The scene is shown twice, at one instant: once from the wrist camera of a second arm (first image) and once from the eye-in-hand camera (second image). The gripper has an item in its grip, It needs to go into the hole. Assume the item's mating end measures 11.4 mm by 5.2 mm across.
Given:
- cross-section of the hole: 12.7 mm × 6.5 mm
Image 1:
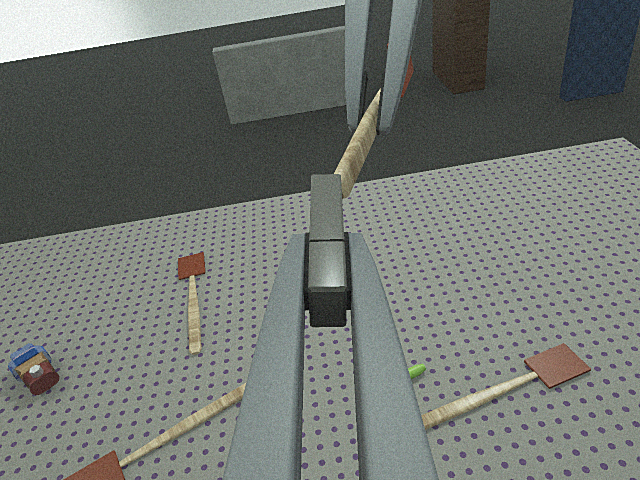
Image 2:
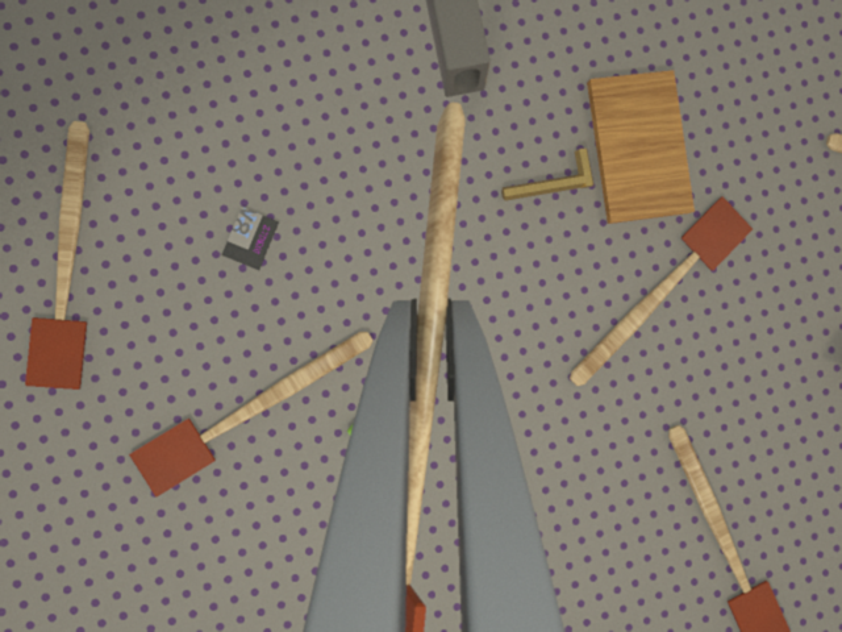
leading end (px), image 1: x=338, y=191
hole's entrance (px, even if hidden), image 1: x=326, y=193
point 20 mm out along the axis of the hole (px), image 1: x=325, y=163
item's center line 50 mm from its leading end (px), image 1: x=367, y=129
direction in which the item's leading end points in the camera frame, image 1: [-0.29, 0.63, -0.72]
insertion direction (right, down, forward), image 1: [0.00, 0.65, -0.76]
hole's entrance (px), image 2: x=466, y=80
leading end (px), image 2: x=452, y=107
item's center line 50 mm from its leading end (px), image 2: x=432, y=304
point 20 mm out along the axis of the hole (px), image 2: x=482, y=158
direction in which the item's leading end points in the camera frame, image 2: [0.10, -0.99, 0.07]
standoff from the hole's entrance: 5 mm
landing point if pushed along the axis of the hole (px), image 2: x=448, y=89
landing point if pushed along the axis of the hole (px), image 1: x=338, y=199
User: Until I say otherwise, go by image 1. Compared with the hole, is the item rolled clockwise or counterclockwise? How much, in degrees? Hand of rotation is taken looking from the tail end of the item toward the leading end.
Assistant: clockwise, 17°
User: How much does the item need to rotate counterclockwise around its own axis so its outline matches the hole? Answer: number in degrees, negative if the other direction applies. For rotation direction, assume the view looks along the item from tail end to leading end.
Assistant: 17
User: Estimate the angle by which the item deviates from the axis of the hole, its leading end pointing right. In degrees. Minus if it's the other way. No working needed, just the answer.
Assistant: -17
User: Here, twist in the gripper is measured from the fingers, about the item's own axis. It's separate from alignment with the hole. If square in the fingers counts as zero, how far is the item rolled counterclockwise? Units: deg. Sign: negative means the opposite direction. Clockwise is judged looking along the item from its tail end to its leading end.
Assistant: -17
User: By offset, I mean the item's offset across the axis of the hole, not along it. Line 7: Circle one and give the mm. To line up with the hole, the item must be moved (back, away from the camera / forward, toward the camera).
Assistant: Forward, toward the camera, 3 mm
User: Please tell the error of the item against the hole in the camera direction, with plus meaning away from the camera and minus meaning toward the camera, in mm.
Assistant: +3 mm
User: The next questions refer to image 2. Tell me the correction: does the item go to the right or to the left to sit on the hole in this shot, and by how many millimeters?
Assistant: To the right, 5 millimeters
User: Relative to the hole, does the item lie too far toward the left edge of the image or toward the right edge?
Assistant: It lies too far toward the left edge.
